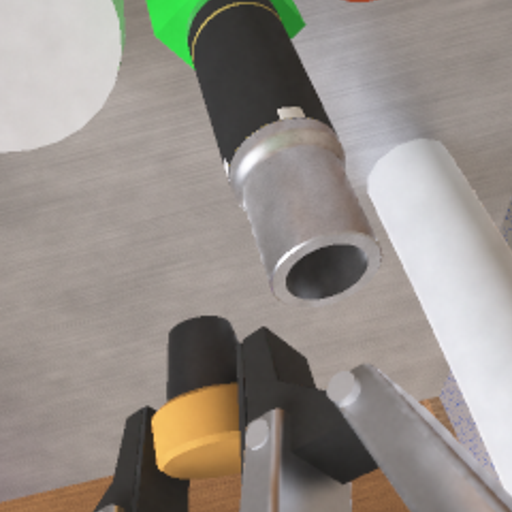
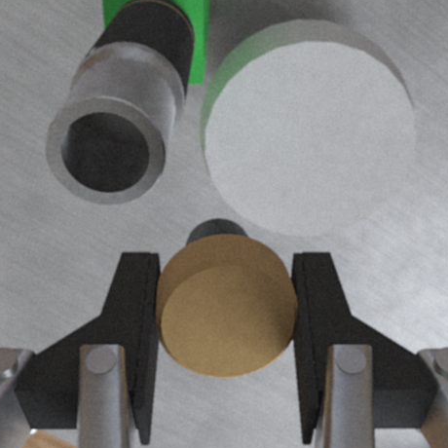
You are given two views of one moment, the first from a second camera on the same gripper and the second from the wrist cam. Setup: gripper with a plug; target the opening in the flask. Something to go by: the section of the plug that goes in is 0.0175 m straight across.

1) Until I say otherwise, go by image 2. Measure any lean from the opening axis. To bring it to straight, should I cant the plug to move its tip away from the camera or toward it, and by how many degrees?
Tip toward the camera, 5°

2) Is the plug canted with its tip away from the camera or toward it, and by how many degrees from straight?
Tip away from the camera, 5°

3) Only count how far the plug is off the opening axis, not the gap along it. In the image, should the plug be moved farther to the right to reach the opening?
No

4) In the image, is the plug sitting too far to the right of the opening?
Yes

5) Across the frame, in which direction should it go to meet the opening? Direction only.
left

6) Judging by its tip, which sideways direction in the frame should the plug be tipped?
Right

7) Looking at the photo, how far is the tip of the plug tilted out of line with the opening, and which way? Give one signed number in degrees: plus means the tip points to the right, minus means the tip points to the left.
-4°

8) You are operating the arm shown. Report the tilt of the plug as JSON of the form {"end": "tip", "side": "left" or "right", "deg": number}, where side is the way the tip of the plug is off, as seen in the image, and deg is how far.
{"end": "tip", "side": "left", "deg": 4}

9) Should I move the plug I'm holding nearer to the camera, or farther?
I should move it nearer.

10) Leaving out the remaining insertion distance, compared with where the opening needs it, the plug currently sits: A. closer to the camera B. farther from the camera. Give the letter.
B

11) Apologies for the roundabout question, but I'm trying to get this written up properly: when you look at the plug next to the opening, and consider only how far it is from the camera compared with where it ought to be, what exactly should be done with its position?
Move it closer to the camera
